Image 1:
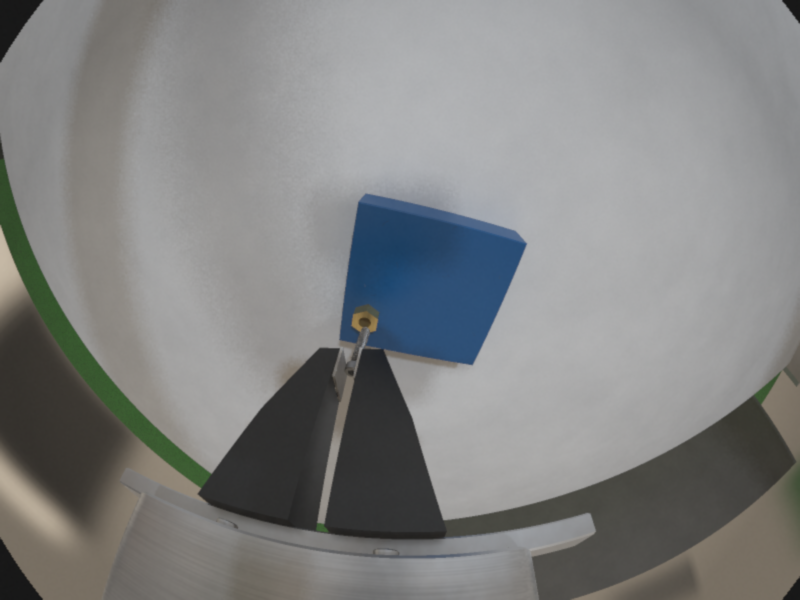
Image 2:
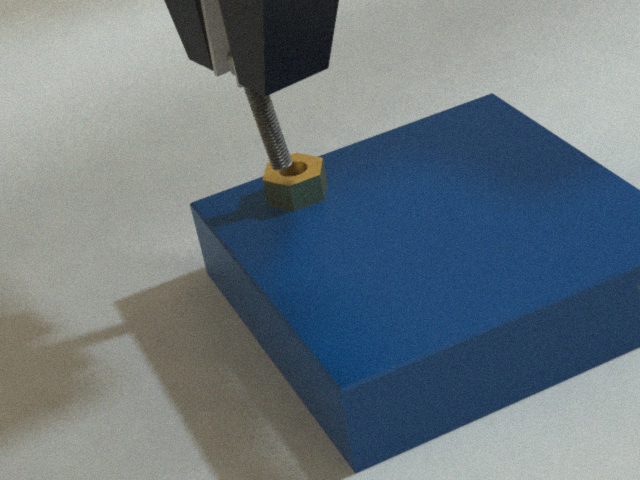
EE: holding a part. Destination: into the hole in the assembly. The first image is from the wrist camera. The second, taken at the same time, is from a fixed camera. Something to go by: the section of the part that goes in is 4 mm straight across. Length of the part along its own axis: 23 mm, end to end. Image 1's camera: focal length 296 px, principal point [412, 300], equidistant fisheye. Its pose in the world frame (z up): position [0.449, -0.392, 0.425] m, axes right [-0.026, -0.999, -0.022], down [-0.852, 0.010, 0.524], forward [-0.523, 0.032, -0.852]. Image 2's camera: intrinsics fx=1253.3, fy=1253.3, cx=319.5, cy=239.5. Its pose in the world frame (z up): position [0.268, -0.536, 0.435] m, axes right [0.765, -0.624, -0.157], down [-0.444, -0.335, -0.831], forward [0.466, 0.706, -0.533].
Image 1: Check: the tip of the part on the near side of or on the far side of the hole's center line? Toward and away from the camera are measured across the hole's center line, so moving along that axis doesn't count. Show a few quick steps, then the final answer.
Image 1: tip at [365, 330], hole at [364, 322]
Image 2: tip at [282, 165], hole at [292, 168]
Let g be the gap along the axis, d the offset away from image 1's camera, and s the offset to the right in image 1
s ≈ 1.3 mm
In image 1 it looks 3.0 mm out along the axis: 0.61 g + 0.79 d - 0.01 s = 3.0
In image 2 it looks 1.0 mm out along the axis: 0.88 g - 0.12 d - 0.47 s = 1.0
Solving: g = 2.1 mm, d = 2.2 mm
Answer: far side
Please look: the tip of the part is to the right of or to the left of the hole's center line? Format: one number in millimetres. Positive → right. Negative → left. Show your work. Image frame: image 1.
Tip at [365, 330], hole at [364, 322]
Gap along the axis ≈ 2.2 mm
Pushed straight in, it lands at [366, 327]
Its miss has a component of 3.0 px right
Scale that way ≈ 2.35 px/mm
Offset = 3.0 / 2.35 = 1.3 mm
Answer: 1.3
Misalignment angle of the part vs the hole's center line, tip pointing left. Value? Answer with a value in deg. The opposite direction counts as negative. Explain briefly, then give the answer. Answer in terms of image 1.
Tip at [365, 330]
20 mm back along its center line: [354, 366]
If it were straight, that would be at [357, 363]
The difference has a component of 2.8 px left
At about 2.69 px/mm, that's 2.8 / 2.69 = 1.0 mm
Its tail end leans asin(1.0 / 20) = 3° that way, so its tip points right
Answer: -3
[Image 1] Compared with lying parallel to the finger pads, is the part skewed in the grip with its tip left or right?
right
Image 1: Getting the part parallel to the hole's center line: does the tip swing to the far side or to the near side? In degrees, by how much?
6 degrees to the far side
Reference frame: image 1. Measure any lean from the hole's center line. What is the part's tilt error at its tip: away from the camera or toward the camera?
The tip is off by 6° toward the camera.
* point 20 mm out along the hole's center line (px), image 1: [356, 354]
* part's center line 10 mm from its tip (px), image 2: [265, 117]
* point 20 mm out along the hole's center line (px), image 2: [273, 69]
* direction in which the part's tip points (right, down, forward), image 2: [0.28, 0.81, 0.51]
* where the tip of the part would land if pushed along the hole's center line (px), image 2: [284, 175]
